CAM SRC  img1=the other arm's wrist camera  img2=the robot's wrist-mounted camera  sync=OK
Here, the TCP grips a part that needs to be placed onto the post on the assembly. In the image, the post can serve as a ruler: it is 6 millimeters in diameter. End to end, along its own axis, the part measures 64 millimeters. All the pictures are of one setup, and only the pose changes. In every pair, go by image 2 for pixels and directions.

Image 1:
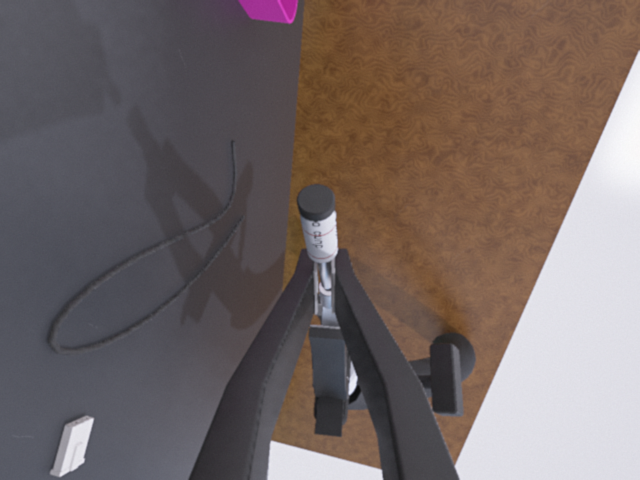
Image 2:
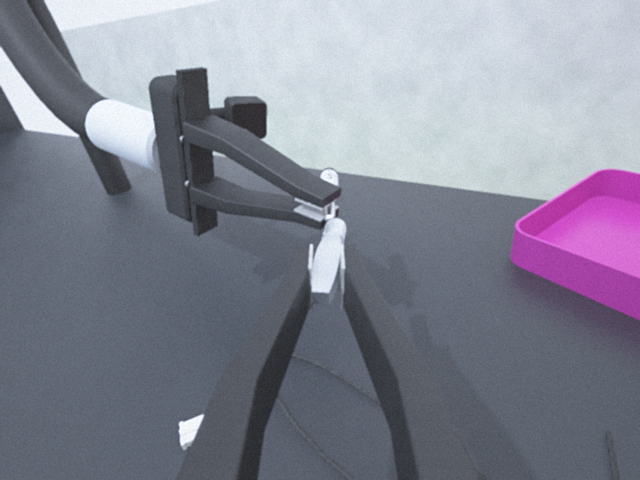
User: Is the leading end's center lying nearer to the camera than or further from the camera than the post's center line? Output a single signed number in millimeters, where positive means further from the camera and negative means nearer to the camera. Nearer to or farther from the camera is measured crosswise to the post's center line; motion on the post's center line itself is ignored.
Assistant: -0.4
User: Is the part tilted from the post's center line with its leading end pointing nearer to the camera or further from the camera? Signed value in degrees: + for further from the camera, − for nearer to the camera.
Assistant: 0.7
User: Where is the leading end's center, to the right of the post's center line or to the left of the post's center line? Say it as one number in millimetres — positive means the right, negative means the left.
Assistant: 3.1
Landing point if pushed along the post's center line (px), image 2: (335,219)
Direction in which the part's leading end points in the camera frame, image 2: [0.13, -0.49, 0.86]

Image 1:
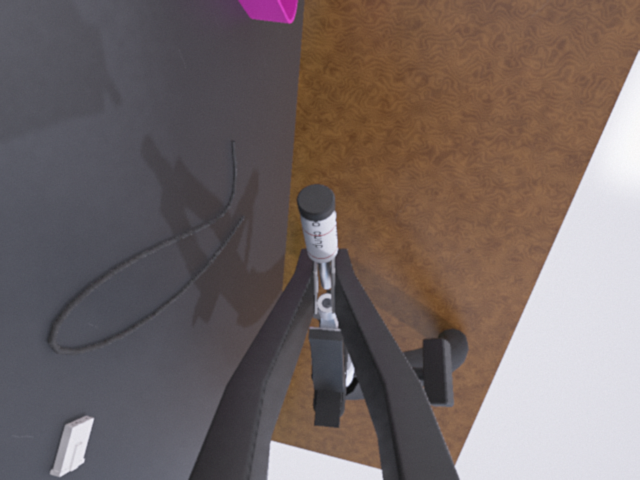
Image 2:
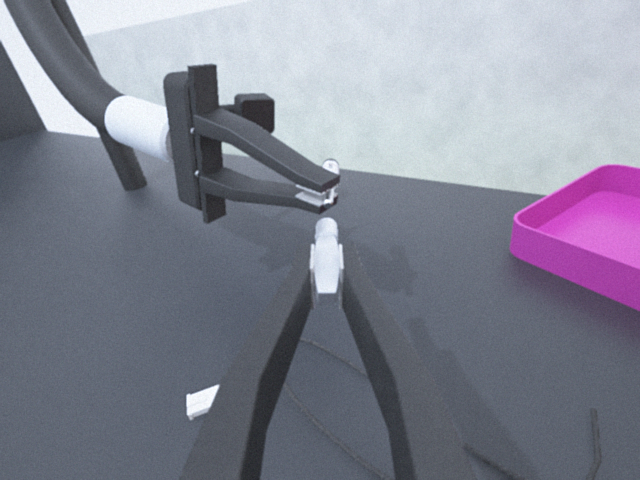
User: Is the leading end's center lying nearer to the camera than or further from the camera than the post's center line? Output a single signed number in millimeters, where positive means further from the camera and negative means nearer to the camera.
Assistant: 1.3
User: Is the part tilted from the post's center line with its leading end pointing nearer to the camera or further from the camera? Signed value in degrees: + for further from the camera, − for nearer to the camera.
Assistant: -0.3
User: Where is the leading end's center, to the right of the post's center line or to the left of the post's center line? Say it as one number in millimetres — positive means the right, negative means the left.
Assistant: 0.1
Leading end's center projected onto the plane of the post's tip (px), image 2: (328,206)
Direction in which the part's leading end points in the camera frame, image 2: [0.00, -0.50, 0.87]
